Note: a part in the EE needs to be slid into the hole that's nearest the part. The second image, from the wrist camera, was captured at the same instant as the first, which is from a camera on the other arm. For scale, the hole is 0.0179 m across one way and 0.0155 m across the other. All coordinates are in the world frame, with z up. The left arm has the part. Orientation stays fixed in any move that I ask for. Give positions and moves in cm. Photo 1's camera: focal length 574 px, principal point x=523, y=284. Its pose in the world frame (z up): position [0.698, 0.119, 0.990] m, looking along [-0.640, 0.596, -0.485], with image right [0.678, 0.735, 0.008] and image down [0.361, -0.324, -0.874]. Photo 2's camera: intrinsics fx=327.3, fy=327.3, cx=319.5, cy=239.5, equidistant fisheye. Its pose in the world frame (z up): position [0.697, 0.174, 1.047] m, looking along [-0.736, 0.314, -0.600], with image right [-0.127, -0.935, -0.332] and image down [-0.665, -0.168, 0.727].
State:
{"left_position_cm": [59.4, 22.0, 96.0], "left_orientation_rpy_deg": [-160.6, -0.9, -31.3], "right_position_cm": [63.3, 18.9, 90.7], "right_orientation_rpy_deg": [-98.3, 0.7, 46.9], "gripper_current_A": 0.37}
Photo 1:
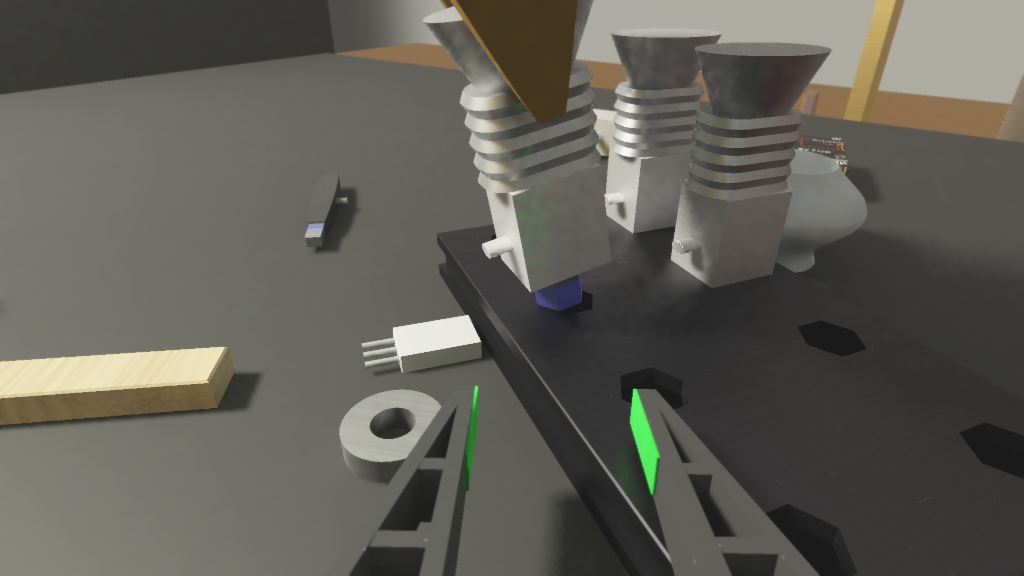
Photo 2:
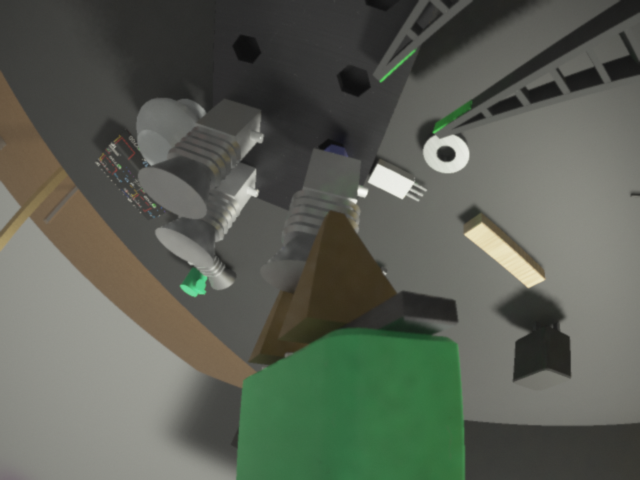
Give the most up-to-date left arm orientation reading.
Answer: [-160.6, -0.9, -31.3]
